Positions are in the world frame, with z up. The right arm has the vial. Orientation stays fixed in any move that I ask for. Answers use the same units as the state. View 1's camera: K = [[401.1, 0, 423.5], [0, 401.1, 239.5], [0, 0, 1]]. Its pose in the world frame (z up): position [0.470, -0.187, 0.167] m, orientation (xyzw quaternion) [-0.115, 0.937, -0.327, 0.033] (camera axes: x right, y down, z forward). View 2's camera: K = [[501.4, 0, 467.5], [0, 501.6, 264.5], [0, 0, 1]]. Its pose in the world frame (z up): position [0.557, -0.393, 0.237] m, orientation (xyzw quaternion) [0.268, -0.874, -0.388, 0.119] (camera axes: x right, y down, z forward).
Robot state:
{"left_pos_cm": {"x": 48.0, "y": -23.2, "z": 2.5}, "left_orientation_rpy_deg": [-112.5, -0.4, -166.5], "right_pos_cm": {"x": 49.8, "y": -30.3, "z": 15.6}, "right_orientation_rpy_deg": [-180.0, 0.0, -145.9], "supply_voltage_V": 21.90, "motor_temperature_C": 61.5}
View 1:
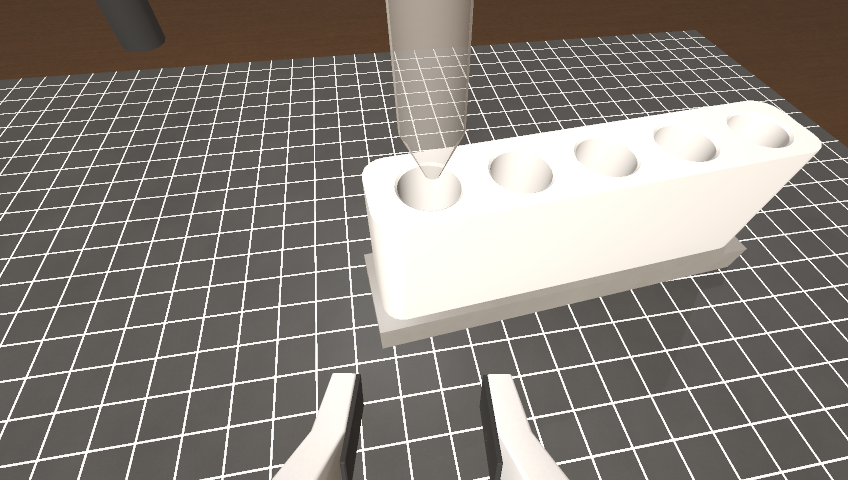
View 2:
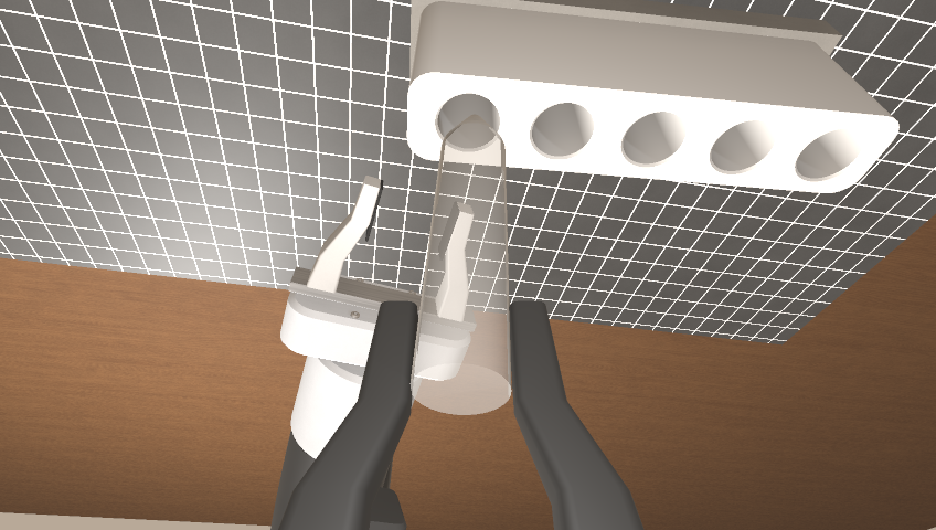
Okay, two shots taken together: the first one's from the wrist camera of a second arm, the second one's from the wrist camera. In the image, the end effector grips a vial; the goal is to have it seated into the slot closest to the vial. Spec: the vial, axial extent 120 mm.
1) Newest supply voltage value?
21.90 V

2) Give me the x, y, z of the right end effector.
{"x": 49.8, "y": -30.3, "z": 15.6}

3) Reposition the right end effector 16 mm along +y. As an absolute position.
{"x": 49.8, "y": -28.7, "z": 15.6}

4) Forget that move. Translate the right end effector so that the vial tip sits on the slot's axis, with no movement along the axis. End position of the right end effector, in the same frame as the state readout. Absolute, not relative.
{"x": 49.8, "y": -29.9, "z": 15.6}
